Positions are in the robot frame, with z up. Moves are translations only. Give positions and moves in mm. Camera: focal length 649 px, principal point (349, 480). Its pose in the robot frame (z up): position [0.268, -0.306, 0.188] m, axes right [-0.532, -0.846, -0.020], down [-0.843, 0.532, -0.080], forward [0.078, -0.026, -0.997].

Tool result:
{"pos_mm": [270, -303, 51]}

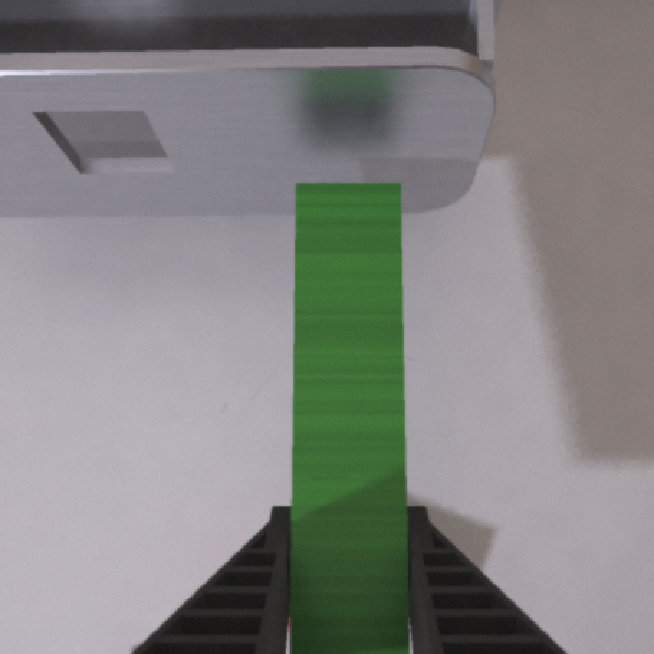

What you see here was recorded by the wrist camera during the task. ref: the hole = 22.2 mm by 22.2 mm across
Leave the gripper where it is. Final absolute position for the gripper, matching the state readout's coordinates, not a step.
[270, -303, 51]
